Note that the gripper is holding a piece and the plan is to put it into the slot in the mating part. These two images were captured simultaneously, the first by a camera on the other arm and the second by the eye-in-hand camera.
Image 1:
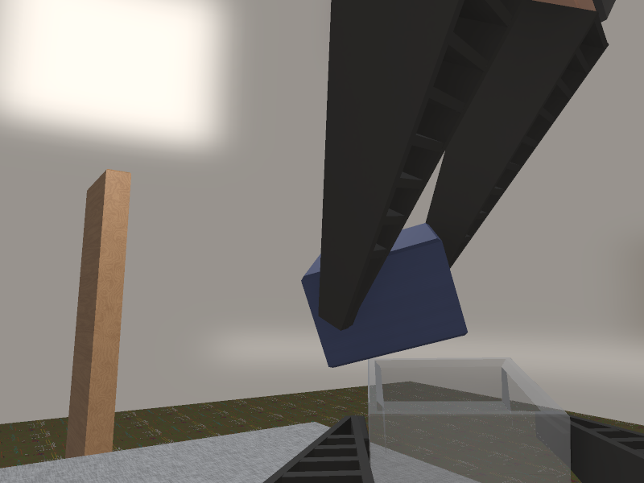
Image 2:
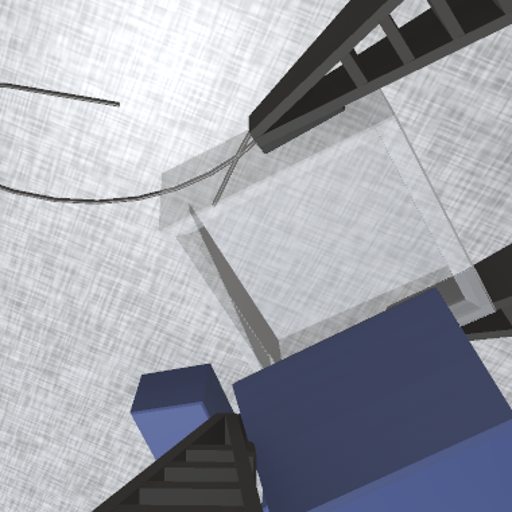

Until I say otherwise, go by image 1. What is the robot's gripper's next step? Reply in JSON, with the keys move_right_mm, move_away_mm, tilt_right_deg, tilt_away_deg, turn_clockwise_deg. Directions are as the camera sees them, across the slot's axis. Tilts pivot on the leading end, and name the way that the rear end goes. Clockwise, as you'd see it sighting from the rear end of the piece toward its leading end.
{"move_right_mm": 15.7, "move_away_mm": -1.7, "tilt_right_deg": 14, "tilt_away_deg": 6, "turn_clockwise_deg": -3}

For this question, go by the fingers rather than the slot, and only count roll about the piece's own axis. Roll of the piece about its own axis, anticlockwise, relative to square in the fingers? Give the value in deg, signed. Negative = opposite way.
25.8

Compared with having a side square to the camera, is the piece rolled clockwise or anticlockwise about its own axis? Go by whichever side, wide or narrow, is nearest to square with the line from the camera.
clockwise
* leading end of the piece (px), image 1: x=395, y=329
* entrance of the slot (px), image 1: x=450, y=381
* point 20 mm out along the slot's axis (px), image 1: x=448, y=315
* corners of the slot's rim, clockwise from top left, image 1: x=380, y=361, x=501, y=360, x=545, y=408, x=384, y=407
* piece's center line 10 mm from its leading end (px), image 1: x=386, y=299
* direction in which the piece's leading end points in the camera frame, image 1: [0.30, 0.95, 0.10]
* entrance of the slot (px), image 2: x=331, y=273
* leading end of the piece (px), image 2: x=364, y=389
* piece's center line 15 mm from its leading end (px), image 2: x=398, y=463
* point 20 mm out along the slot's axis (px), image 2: x=350, y=341
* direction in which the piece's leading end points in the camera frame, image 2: [-0.18, -0.55, 0.82]
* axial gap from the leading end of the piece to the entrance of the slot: 15.0 mm
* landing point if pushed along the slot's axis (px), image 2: x=349, y=335
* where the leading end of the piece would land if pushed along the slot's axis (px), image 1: x=397, y=377
